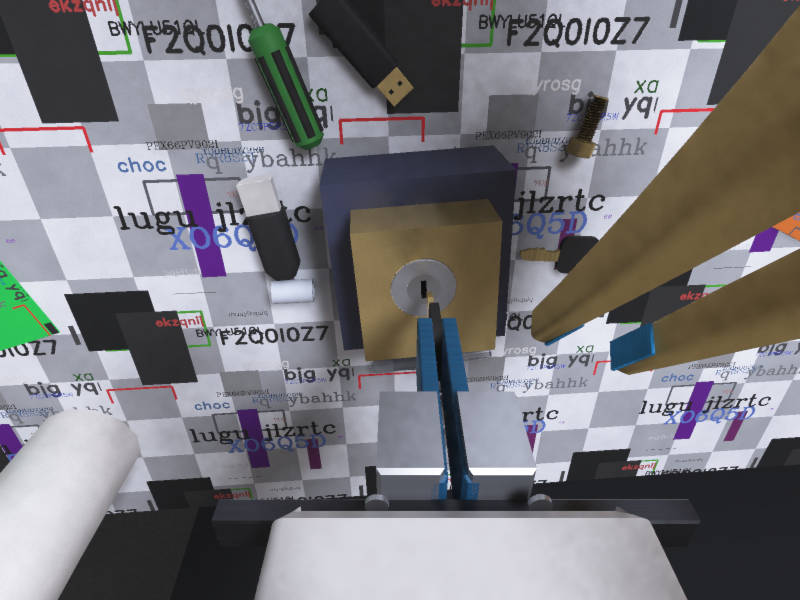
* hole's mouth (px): [423, 289]
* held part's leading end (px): [429, 294]
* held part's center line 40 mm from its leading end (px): [435, 352]
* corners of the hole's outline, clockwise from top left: [420, 280], [426, 280], [427, 297], [421, 298]
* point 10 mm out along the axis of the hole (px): [426, 302]
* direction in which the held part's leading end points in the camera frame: [0.00, -0.49, 0.87]
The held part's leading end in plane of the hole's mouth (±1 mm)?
no
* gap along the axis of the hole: 7 mm
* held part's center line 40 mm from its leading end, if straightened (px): [443, 355]
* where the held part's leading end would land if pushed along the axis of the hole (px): [427, 285]
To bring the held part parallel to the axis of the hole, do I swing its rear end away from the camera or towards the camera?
away
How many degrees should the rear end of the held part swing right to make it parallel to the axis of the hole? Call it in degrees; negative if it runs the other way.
3
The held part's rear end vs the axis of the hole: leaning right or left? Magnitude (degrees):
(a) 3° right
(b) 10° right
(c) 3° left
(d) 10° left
c
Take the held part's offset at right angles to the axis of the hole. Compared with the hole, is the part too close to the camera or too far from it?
Too close
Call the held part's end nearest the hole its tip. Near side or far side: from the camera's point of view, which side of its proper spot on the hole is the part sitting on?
Near side
